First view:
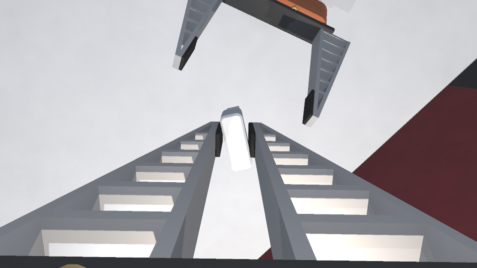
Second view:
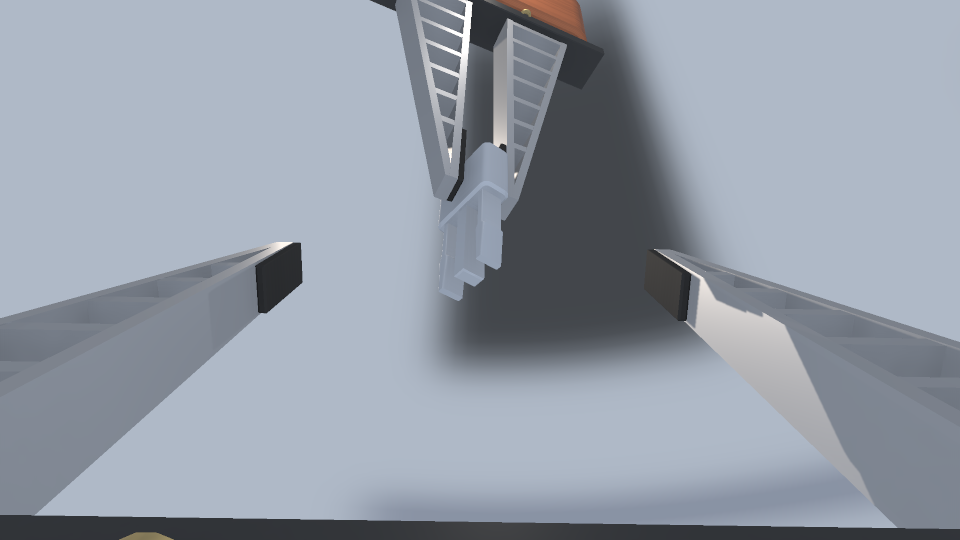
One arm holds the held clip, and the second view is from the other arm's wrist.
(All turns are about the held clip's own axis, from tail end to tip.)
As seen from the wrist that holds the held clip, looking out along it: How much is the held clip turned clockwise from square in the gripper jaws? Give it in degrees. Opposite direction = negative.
-14
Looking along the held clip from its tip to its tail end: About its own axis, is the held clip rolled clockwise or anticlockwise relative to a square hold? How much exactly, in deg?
14° clockwise
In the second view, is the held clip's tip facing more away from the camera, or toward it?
Toward
